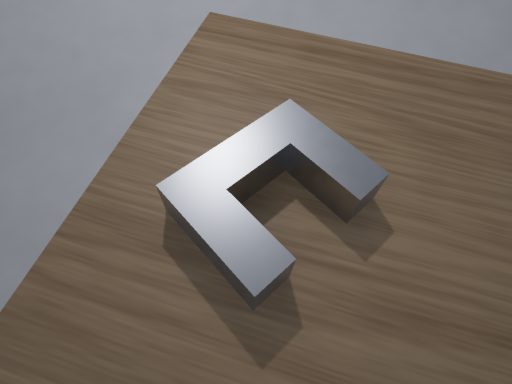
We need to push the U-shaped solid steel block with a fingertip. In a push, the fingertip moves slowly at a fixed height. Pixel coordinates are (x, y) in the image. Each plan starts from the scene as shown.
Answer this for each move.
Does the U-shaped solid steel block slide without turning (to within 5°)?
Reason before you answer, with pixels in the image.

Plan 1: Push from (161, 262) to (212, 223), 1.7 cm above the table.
Center of mass: (266, 185)
The line of the push goes through the center of mass.
That leaves almost no lever to turn it.
Answer: Yes

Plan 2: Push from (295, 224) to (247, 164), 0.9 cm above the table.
Center of mass: (266, 185)
Looking along the push, its line passes 0.1 cm right of the center of mass.
That leaves almost no lever to turn it.
Answer: Yes

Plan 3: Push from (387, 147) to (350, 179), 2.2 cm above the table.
Center of mass: (266, 185)
Looking along the push, its line passes 3.1 cm left of the center of mass.
Pushing on the left turns it clockwise.
Answer: No
